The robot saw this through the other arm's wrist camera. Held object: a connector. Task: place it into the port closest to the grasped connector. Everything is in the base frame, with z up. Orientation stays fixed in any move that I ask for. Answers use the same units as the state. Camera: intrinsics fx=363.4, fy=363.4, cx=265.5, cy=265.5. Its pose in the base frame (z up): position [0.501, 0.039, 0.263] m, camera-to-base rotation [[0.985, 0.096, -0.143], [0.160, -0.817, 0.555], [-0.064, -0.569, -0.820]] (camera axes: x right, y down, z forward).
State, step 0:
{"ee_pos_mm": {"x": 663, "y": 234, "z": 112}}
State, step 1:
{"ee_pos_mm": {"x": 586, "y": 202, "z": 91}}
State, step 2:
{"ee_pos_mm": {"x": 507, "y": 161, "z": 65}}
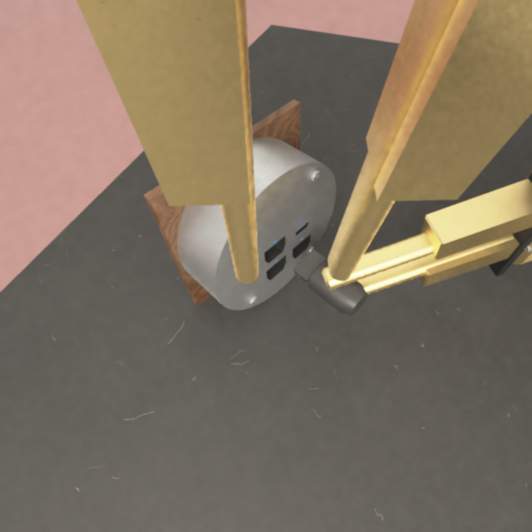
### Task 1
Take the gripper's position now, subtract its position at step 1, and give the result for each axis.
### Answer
{"x": -79, "y": -41, "z": -26}
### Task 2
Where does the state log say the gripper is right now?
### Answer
{"x": 507, "y": 161, "z": 65}
